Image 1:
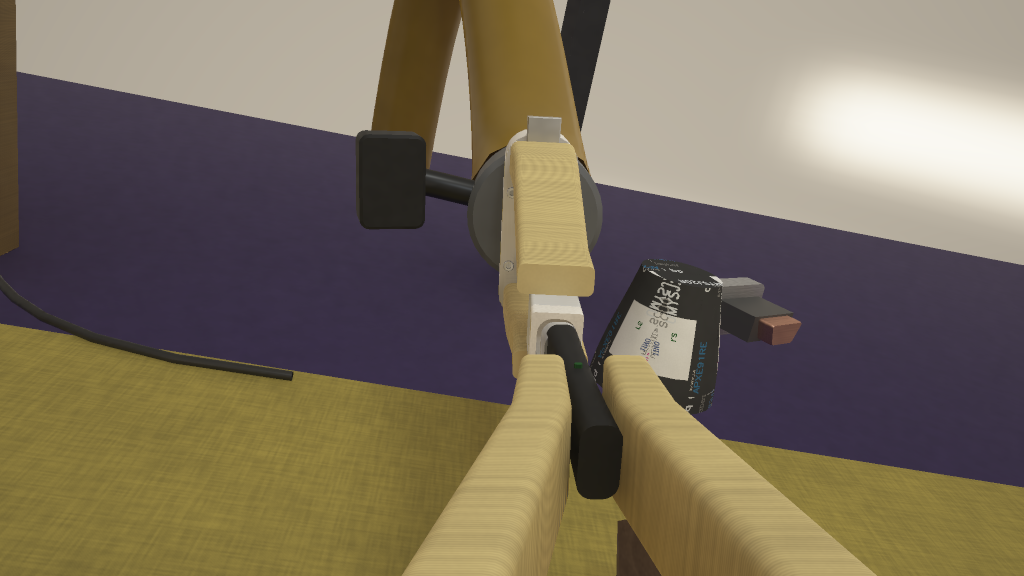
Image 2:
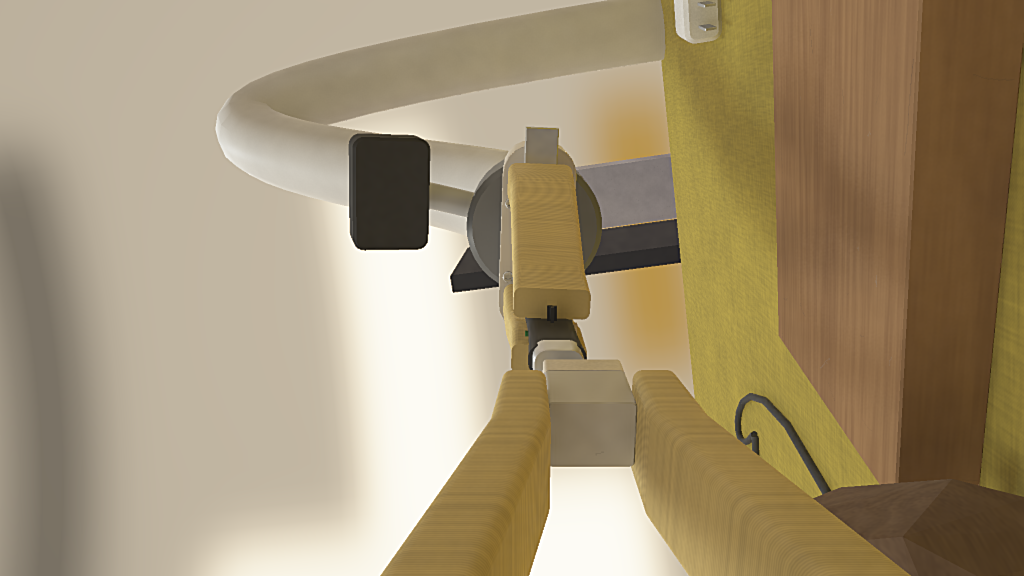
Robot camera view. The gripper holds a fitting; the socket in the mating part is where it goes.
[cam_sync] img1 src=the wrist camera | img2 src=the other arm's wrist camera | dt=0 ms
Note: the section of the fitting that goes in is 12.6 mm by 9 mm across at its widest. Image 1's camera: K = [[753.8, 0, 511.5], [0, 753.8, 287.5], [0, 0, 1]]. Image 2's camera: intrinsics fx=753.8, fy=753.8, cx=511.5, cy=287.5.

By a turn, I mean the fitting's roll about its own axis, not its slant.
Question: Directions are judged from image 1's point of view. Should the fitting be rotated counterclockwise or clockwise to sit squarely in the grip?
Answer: Counterclockwise
